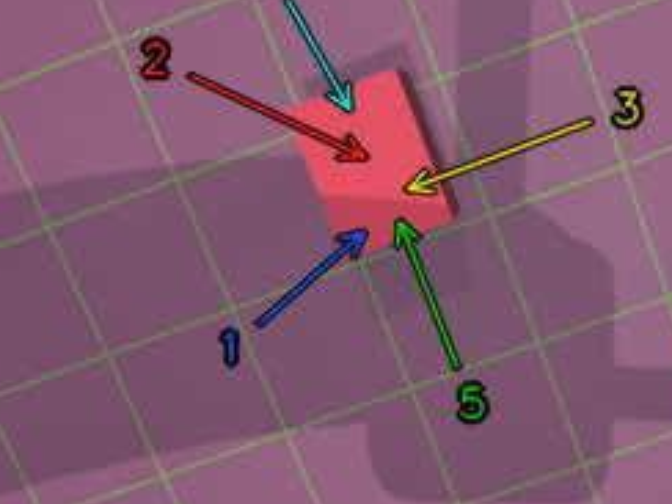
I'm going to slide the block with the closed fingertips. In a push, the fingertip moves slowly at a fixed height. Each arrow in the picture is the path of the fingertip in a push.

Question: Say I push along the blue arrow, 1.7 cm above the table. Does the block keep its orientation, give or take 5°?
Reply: No.
